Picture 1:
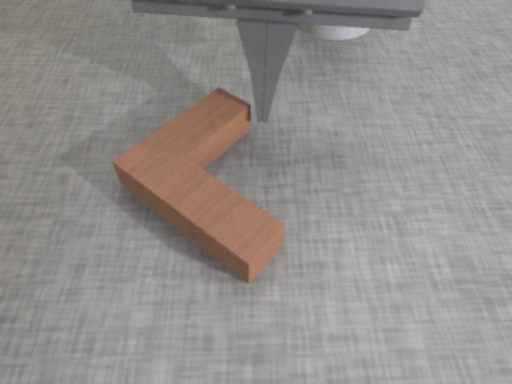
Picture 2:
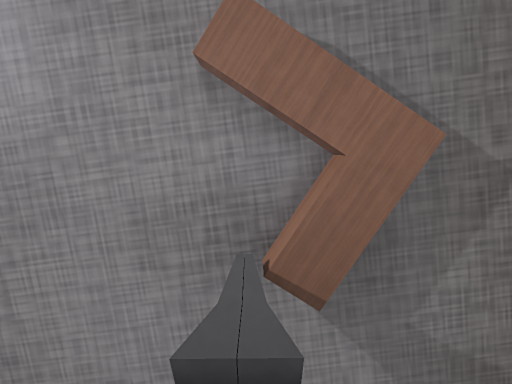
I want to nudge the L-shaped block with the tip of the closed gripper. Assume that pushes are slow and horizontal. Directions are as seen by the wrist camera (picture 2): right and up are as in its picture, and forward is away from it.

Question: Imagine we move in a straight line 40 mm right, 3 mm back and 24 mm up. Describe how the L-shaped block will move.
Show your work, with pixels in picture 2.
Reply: The push goes from (245, 261) to (356, 196).
In picture 2, it goes mostly right.
The center of mass is at (320, 149).
The push's line passes below the center of mass.
Pushing right, below the center of mass, turns it counterclockwise.
Answer: It slides, and turns counterclockwise by about 30° (seen from above).
